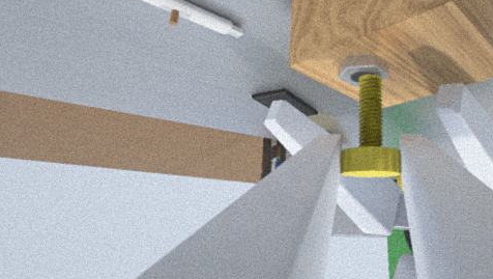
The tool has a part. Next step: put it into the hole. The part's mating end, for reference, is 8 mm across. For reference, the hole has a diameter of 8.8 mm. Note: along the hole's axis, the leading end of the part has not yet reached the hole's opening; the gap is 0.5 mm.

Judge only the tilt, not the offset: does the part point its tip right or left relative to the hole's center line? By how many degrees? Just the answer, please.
1.3 degrees right

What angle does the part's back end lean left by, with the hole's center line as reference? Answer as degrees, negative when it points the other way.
1.3

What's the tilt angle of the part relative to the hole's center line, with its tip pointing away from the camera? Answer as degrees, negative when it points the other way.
-5.9

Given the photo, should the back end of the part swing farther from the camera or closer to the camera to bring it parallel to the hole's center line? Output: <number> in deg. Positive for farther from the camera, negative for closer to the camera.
-5.9

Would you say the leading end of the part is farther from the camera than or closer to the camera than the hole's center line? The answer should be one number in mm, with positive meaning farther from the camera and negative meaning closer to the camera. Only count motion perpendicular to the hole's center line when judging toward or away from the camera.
-0.2

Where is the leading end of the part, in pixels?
[370, 78]

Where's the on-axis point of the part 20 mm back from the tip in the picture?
[370, 138]

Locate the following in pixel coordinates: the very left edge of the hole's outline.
[350, 77]

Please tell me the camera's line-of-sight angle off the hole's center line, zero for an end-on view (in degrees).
64.4

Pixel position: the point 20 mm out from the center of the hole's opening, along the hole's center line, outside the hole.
[364, 135]

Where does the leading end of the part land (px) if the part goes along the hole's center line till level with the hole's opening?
[370, 76]

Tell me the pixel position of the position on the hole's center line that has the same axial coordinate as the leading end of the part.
[363, 78]
